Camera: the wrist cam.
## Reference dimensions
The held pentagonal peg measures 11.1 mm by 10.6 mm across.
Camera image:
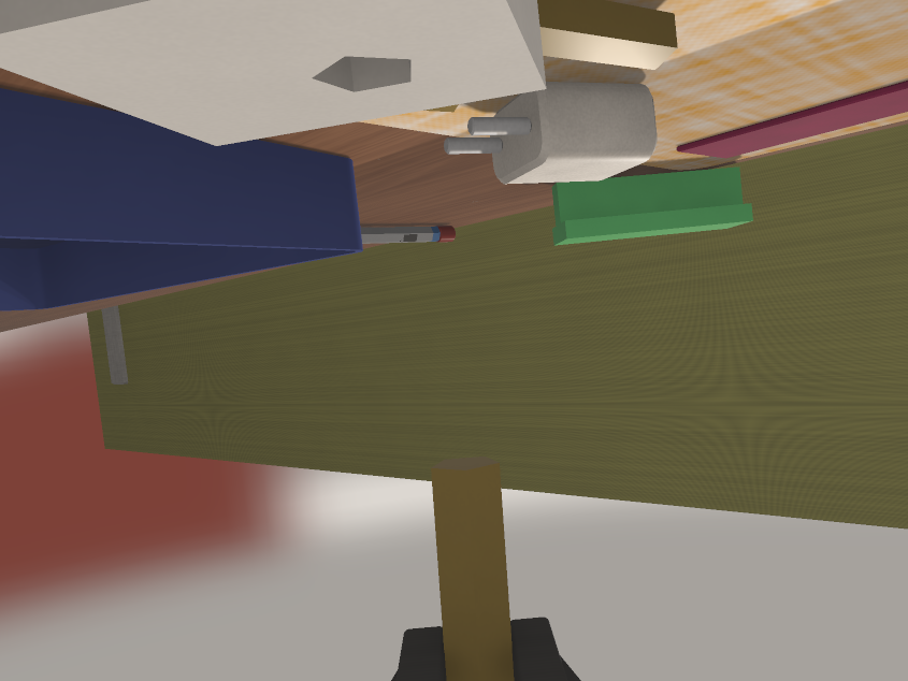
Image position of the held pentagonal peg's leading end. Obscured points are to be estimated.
(465,463)

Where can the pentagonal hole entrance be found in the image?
(366,74)

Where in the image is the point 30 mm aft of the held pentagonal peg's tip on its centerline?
(477,641)

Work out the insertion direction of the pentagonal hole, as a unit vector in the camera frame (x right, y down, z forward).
[-0.11, -0.99, -0.04]

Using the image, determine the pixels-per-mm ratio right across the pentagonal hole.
8.0

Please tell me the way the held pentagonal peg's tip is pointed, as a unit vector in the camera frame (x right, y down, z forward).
[-0.07, -1.00, -0.04]

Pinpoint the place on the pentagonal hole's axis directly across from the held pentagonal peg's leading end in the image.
(417,507)

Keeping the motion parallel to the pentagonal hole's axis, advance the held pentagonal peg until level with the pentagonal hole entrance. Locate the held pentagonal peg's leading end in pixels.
(427,124)

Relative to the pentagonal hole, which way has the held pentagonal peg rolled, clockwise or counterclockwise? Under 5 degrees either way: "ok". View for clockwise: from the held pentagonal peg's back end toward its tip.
Clockwise

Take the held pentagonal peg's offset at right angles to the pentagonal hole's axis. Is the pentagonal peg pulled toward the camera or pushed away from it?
pushed

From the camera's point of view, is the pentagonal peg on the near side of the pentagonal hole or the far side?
The far side.

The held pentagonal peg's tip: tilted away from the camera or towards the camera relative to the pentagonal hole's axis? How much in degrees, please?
0 degrees

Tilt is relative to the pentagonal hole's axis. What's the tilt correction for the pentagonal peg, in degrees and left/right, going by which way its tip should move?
2° left

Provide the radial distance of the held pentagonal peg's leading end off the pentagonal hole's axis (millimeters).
26.3 mm
